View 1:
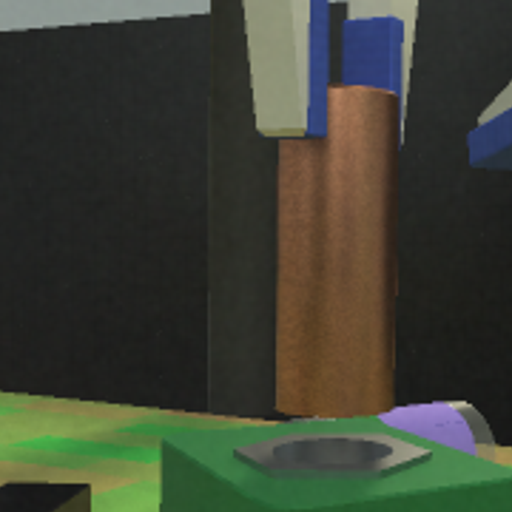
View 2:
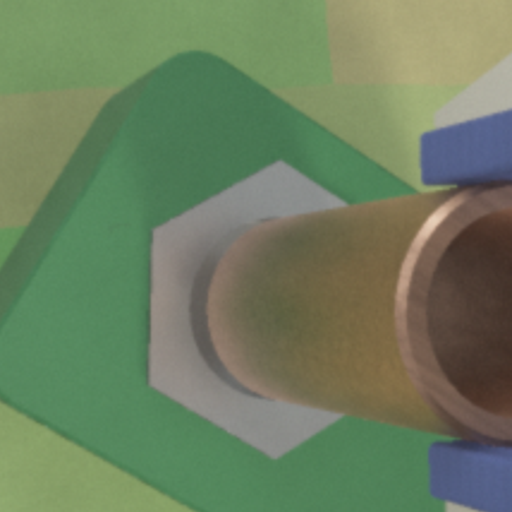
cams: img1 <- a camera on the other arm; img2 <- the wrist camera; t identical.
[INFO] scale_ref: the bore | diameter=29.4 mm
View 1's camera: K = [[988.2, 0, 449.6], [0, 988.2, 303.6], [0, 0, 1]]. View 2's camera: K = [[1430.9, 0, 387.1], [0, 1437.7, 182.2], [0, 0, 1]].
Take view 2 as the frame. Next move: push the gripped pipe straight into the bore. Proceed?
Yes. It's lined up and straight, so guide it straight in.
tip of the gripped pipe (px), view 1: [334, 407]
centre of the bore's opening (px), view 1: [333, 450]
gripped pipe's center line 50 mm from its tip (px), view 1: [338, 200]
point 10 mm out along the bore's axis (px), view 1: [333, 409]
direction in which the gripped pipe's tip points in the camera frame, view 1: [-0.02, 1.00, 0.06]
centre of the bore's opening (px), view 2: [278, 308]
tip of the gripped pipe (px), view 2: [296, 308]
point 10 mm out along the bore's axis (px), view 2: [297, 308]
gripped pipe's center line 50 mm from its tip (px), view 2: [426, 310]
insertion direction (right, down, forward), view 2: [-0.38, 0.08, 0.92]
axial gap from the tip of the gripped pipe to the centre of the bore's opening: 10.6 mm
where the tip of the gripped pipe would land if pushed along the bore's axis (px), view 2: [276, 308]
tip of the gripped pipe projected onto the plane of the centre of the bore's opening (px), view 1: [334, 450]
